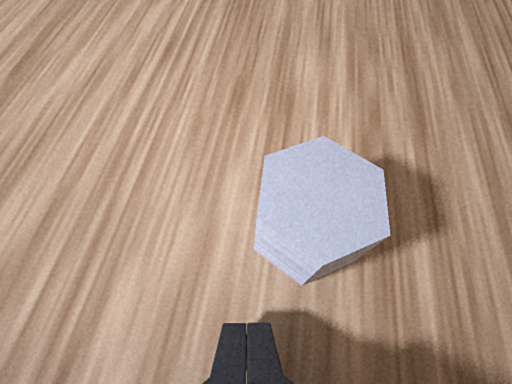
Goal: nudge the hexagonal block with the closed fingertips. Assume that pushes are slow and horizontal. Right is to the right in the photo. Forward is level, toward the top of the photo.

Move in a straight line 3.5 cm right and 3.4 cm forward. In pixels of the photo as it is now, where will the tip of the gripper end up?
(340, 239)

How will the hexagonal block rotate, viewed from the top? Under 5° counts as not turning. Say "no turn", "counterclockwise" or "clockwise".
counterclockwise
